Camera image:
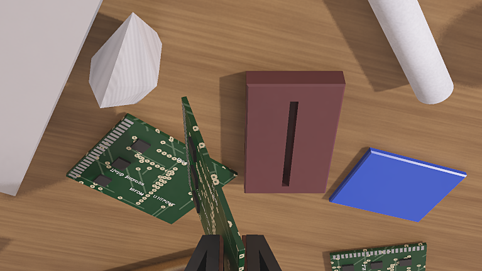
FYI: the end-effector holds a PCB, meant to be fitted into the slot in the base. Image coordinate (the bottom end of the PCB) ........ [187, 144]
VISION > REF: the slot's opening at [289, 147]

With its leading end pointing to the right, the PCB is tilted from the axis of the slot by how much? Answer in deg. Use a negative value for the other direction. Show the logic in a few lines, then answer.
Leading end at [187, 144]
30 mm back along its center line: [214, 219]
If it were straight, that would be at [181, 221]
The difference has a component of 32.3 px to the right
At about 3.38 px/mm, that's 32.3 / 3.38 = 9.6 mm
Its rear end leans asin(9.6 / 30) = 19° that way, so its leading end points to the left
Final answer: -19
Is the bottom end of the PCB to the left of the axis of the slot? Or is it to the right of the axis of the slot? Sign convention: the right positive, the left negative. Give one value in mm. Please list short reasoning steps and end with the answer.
Leading end at [187, 144], slot at [289, 147]
Gap along the axis ≈ 13.6 mm
Pushed straight in, it lands at [190, 115]
Its miss has a component of 98.9 px to the left
Scale that way ≈ 2.75 px/mm
Offset = 98.9 / 2.75 = 36.0 mm
Final answer: -36.0
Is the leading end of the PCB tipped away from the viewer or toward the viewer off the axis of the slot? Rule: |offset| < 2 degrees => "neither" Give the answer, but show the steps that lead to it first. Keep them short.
If it were straight, the PCB would be seen about 48° from end-on
It's seen about 51° from end-on
Its rear end leans 51 - 48 = 3° away from the viewer, so its leading end points toward the viewer
Final answer: toward
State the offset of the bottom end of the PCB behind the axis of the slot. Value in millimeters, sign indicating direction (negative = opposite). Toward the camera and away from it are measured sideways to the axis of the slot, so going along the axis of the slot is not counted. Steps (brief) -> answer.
Leading end at [187, 144], slot at [289, 147]
Gap along the axis ≈ 13.6 mm
Pushed straight in, it lands at [190, 115]
Its miss has a component of 33.2 px toward the viewer
Scale that way ≈ 1.88 px/mm
Offset = 33.2 / 1.88 = 17.7 mm
Final answer: -17.7
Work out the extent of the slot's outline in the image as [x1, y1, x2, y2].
[281, 101, 298, 186]
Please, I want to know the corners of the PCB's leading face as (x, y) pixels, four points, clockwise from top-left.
[181, 97], [186, 96], [192, 183], [188, 184]
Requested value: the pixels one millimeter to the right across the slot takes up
2.7
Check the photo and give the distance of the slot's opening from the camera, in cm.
20.3 cm
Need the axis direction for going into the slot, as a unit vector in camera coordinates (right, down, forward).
[0.00, -0.67, 0.74]
